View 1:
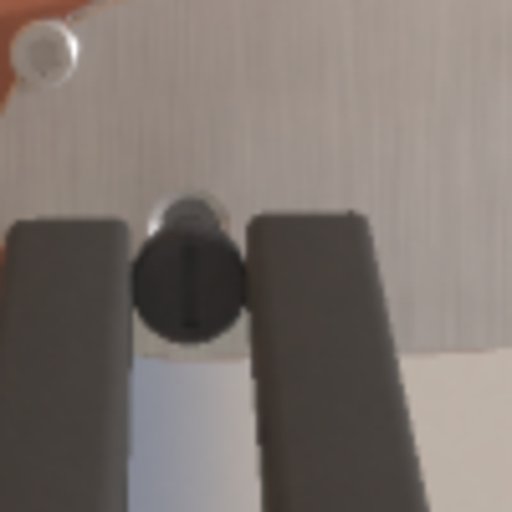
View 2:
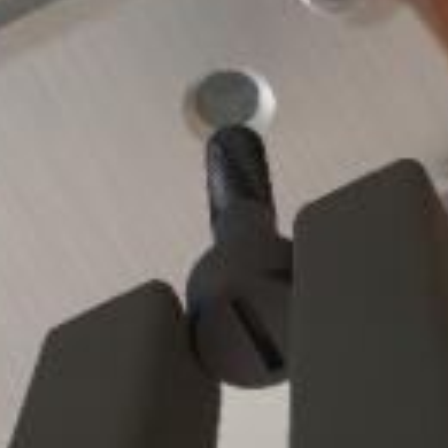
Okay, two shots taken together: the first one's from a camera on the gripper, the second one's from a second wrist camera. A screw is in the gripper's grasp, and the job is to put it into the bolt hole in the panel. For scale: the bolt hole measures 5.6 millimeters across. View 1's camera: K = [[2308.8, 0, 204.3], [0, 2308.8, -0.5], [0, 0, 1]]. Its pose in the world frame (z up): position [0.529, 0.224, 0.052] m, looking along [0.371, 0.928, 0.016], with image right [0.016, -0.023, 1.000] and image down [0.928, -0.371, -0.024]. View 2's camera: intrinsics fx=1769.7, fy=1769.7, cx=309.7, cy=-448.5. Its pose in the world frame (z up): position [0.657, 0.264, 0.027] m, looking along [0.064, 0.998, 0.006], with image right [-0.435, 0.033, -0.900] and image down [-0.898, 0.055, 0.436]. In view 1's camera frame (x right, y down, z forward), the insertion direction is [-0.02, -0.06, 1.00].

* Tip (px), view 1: [188, 243]
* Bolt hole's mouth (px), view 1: [190, 229]
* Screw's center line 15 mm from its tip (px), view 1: [189, 272]
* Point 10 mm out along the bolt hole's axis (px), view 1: [191, 247]
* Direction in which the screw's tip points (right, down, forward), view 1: [-0.01, -0.05, 1.00]
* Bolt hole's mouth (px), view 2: [228, 106]
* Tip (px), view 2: [234, 150]
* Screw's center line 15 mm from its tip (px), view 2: [250, 268]
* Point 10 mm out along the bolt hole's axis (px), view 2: [235, 175]
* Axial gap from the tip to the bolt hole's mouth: 0.007 m
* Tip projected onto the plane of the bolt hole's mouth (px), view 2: [229, 104]
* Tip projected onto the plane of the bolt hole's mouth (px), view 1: [187, 230]

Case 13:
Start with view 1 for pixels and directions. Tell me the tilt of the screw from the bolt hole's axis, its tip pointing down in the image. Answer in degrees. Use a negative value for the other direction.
0

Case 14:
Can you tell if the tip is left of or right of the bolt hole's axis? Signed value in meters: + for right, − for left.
0.000
